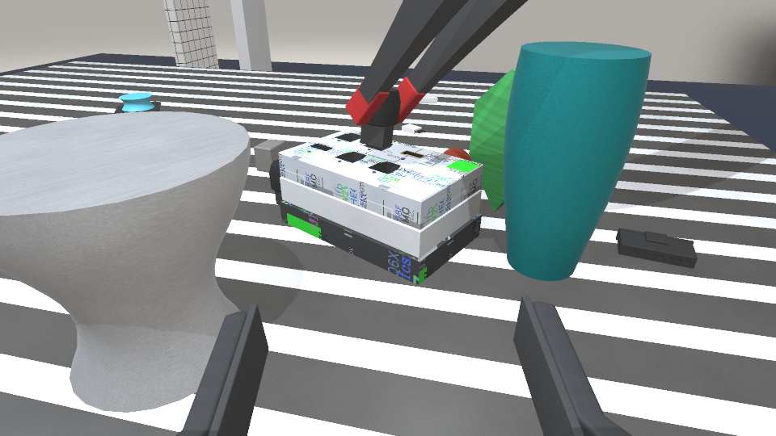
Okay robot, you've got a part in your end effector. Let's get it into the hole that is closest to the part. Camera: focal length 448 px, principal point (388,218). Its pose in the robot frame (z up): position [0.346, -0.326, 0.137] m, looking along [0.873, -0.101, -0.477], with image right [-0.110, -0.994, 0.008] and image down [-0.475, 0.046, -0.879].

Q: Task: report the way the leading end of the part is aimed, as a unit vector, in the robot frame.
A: [-0.08, 0.12, -0.99]

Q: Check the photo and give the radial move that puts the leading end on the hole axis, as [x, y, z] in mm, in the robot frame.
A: [-1.8, -4.3, 0.0]

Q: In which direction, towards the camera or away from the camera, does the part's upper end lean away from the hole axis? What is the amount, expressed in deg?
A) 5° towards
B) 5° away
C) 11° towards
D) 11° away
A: B

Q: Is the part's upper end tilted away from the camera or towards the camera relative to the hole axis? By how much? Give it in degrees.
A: 5° away

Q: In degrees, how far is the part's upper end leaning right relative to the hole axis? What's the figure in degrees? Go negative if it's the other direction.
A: 6

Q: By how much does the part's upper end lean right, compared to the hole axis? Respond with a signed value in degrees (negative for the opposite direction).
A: 6

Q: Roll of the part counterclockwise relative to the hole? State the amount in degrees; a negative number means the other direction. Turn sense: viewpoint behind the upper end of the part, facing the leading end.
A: 9

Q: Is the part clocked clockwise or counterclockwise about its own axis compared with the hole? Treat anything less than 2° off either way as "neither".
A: counterclockwise

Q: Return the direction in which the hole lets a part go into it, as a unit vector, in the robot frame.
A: [0.00, 0.00, -1.00]

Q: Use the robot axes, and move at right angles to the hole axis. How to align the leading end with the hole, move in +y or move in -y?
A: -y

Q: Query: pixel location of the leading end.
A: (377,143)

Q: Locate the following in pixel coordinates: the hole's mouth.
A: (385,167)

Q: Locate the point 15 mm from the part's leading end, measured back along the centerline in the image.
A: (380,115)

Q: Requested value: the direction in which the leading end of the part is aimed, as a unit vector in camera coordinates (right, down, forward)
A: [-0.12, 0.91, 0.39]

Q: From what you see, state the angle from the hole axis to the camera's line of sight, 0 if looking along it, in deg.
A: 68

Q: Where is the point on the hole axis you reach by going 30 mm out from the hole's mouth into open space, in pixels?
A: (386,111)

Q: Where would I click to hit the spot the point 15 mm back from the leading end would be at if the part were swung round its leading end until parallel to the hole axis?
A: (377,115)

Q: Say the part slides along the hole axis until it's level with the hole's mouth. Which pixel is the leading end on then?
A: (377,166)

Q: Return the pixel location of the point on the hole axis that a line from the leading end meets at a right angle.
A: (386,144)
